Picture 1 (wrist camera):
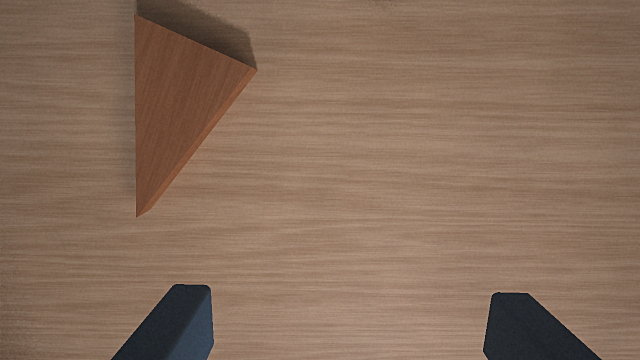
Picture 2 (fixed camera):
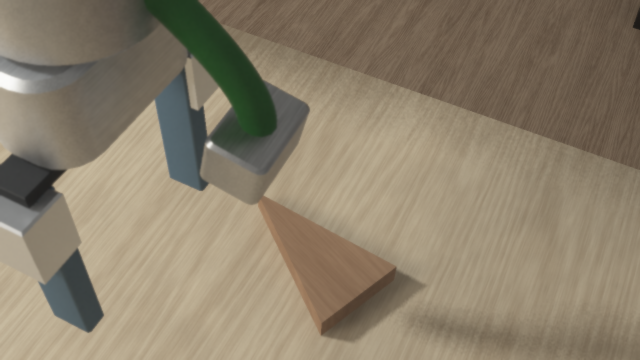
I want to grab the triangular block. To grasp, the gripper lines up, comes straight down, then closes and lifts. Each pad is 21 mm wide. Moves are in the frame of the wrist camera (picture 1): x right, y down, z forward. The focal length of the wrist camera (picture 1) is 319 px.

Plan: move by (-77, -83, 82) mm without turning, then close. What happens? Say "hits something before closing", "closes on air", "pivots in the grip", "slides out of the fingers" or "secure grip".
secure grip
